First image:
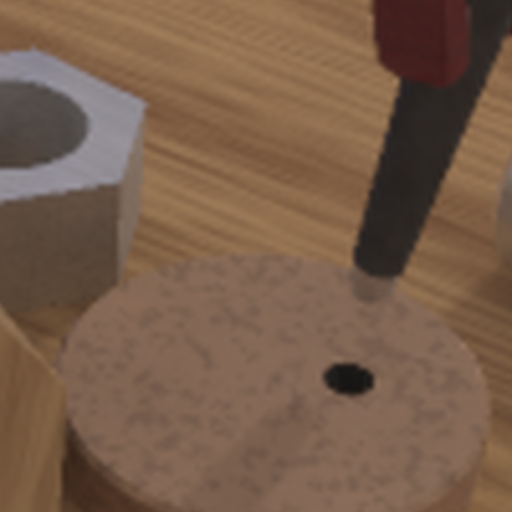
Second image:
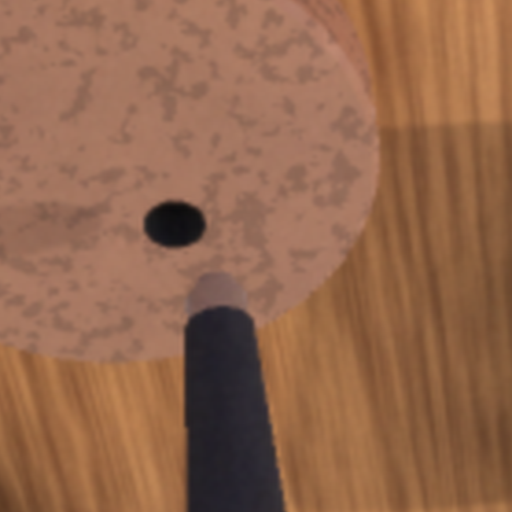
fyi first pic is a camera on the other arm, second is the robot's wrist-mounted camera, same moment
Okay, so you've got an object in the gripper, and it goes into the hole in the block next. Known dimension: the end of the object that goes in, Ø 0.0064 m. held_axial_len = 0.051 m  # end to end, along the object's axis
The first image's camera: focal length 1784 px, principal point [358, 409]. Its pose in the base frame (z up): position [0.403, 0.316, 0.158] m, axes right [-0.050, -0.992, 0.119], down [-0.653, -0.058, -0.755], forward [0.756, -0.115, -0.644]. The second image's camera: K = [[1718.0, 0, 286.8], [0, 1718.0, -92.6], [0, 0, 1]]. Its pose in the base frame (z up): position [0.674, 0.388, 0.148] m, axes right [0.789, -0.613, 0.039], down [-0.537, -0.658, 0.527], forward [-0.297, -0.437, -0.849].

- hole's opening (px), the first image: [348, 379]
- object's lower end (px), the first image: [366, 295]
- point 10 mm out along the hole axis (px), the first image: [357, 321]
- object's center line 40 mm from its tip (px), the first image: [456, 41]
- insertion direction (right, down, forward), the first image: [-0.12, 0.76, 0.64]
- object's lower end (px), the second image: [215, 282]
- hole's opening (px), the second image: [174, 224]
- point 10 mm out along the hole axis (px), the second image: [173, 289]
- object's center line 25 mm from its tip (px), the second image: [234, 495]
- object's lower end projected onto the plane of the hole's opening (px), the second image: [214, 212]
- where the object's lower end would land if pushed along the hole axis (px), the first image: [357, 358]
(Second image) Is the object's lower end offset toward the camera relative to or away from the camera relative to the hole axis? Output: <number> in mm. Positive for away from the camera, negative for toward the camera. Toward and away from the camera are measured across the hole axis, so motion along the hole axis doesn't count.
-2
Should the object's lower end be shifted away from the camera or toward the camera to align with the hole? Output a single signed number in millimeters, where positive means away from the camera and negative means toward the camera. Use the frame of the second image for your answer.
2
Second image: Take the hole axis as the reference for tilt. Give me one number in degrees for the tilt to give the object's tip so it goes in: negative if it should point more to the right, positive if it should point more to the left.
-4°
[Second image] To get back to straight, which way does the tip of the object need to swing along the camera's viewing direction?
Away from the camera
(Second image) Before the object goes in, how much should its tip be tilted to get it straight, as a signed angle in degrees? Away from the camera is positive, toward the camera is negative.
+8°
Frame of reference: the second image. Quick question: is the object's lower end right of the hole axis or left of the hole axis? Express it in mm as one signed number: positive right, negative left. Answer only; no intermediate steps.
4
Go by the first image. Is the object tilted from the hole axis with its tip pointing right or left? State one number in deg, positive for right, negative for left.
-9
